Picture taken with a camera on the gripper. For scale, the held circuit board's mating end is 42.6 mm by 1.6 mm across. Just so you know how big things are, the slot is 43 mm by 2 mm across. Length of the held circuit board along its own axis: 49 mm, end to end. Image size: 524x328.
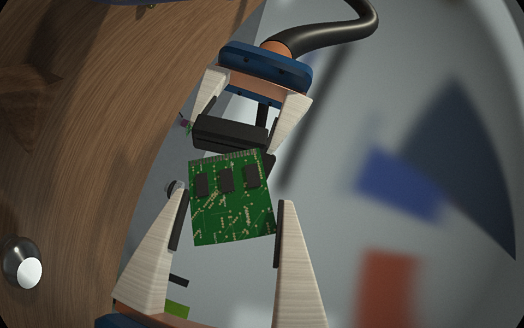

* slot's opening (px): (227, 145)
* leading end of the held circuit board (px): (223, 154)
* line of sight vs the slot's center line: 55 degrees
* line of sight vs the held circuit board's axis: 60 degrees
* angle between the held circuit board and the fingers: 20 degrees
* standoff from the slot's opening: 13.1 mm
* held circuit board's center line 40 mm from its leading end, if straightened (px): (206, 222)
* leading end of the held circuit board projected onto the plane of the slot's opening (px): (227, 137)
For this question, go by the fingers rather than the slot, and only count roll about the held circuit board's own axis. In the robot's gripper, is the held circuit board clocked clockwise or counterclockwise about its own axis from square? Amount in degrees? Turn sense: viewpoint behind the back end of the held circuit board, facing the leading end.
clockwise, 1 degree
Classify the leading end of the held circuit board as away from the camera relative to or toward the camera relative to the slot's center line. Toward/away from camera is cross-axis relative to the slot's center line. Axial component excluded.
toward
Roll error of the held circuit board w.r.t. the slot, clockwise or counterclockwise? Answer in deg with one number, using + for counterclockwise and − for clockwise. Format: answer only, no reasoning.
14
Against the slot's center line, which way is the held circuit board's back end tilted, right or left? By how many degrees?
right, 19 degrees
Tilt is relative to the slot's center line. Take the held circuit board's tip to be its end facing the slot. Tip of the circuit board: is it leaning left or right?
Left.
